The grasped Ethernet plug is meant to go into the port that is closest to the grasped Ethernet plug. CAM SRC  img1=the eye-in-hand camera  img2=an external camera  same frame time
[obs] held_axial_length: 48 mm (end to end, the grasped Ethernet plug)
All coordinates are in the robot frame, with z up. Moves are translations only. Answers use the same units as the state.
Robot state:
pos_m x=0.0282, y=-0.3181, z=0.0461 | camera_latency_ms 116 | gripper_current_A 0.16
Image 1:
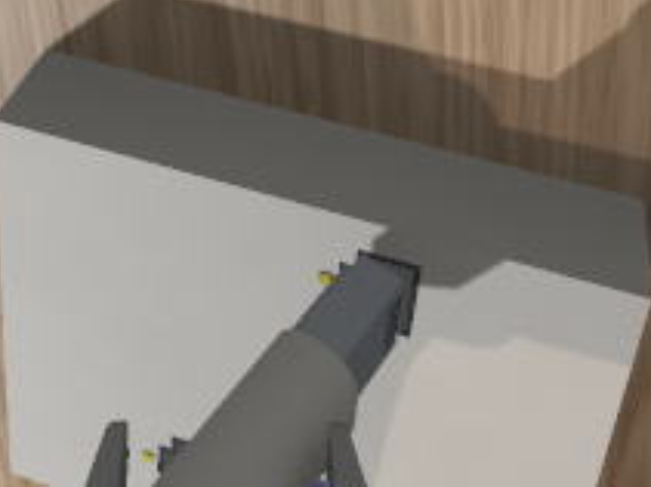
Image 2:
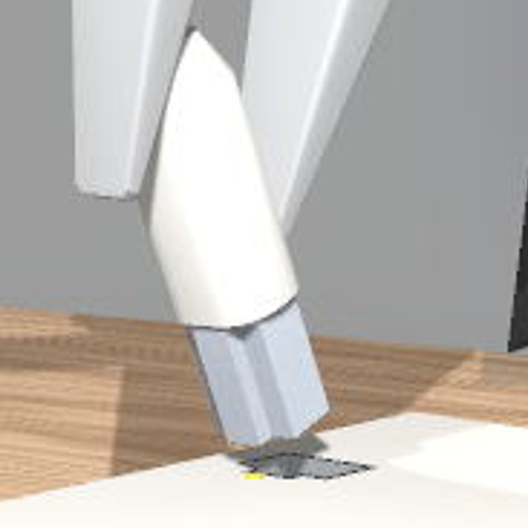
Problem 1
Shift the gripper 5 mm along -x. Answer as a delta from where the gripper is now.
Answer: x=-0.0050, y=0.0000, z=0.0000

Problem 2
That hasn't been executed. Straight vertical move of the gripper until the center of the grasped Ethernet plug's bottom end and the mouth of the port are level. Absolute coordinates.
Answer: x=0.0282, y=-0.3181, z=0.0416

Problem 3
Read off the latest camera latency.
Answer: 116 ms
